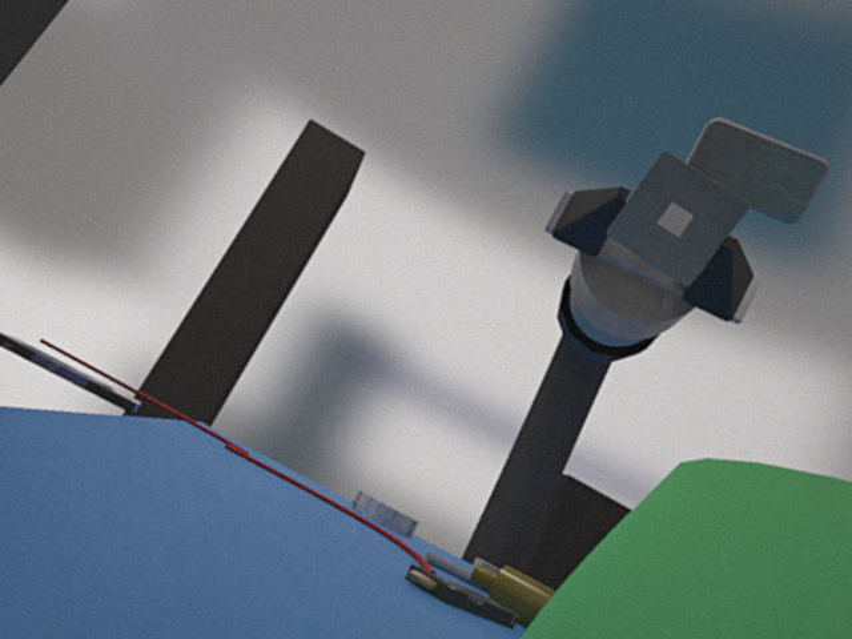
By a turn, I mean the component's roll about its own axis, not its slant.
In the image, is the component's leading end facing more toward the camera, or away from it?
Toward

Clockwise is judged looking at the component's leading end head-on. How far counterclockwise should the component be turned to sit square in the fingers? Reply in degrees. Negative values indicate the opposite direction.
8
